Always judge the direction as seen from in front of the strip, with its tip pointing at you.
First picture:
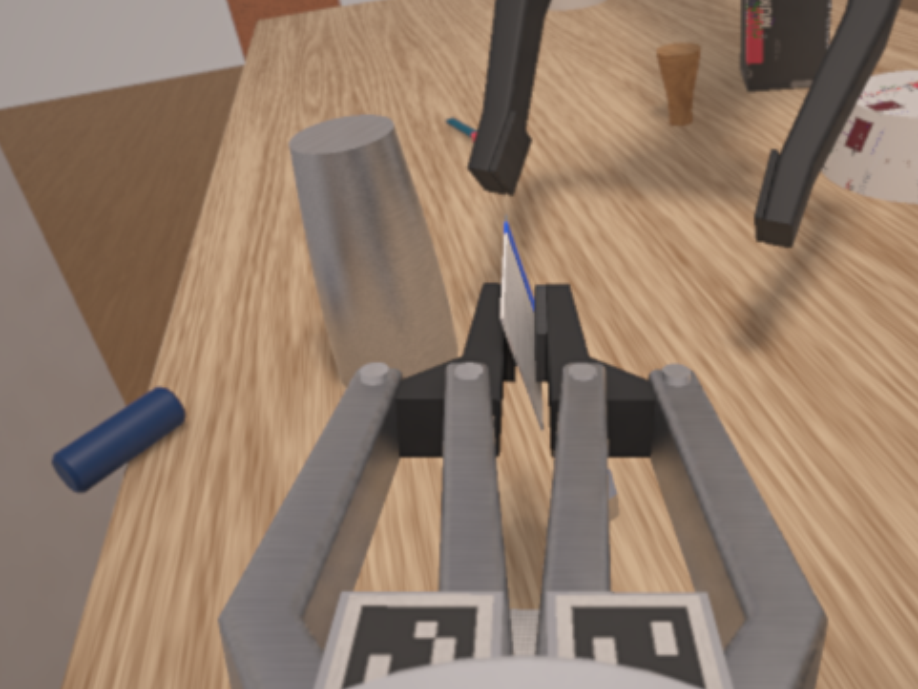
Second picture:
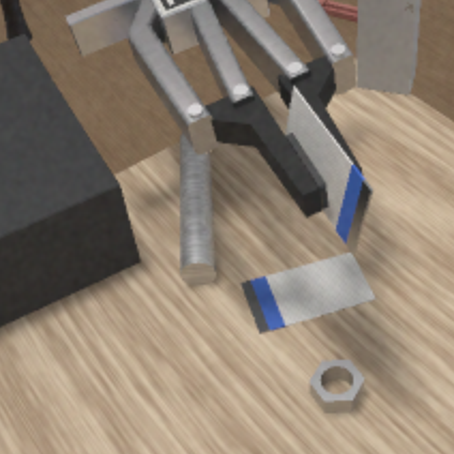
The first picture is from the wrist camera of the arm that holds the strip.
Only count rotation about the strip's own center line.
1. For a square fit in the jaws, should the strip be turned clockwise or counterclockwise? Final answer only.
Counterclockwise

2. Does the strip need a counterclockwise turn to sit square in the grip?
Yes
